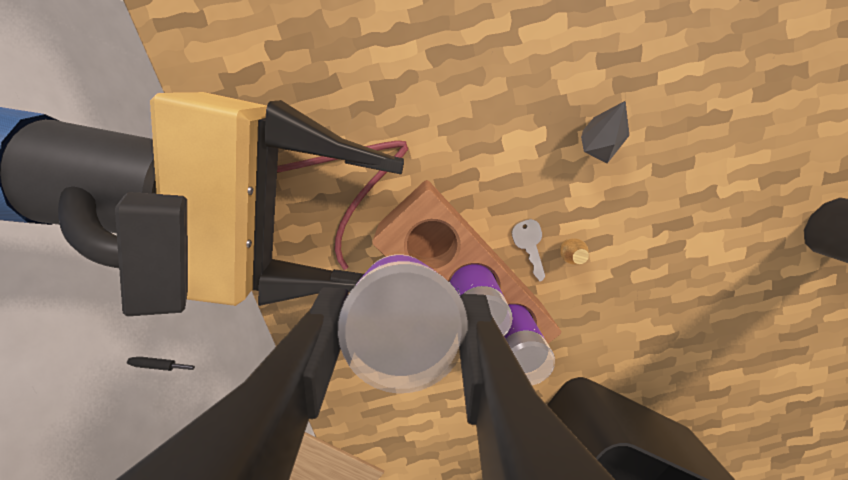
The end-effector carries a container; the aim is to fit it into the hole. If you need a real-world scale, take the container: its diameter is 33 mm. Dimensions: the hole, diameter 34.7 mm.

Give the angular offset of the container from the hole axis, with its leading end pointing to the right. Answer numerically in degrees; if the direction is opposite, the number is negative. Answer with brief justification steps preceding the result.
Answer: Leading end at [398, 291]
50 mm back along its center line: [402, 314]
If it were straight, that would be at [391, 363]
The difference has a component of 12.4 px to the right
At about 3.27 px/mm, that's 12.4 / 3.27 = 3.8 mm
Its tail end leans asin(3.8 / 50) = 4° that way, so its leading end points to the left
Answer: -4
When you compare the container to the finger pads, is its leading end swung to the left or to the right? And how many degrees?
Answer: 5 degrees left
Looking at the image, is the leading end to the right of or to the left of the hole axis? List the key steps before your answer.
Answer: Leading end at [398, 291], hole at [432, 246]
Gap along the axis ≈ 84.9 mm
Pushed straight in, it lands at [404, 234]
Its miss has a component of 27.7 px to the left
Scale that way ≈ 1.49 px/mm
Offset = 27.7 / 1.49 = 18.6 mm
Answer: left
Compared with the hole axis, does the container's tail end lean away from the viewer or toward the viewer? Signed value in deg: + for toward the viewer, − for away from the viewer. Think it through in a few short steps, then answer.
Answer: If it were straight, the container would be seen about 26° from end-on
It's seen about 8° from end-on
Its tail end leans 26 - 8 = 18° toward the viewer, so its leading end points away from the viewer
Answer: 18
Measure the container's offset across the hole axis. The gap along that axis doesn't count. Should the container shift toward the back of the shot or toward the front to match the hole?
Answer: Toward the back
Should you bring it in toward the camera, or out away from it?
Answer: Out away from it
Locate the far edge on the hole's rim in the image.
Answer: [432, 269]
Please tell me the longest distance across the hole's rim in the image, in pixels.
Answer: 51
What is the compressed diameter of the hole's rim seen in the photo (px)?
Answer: 48
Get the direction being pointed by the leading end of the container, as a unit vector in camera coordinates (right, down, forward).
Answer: [-0.11, 0.00, 0.99]
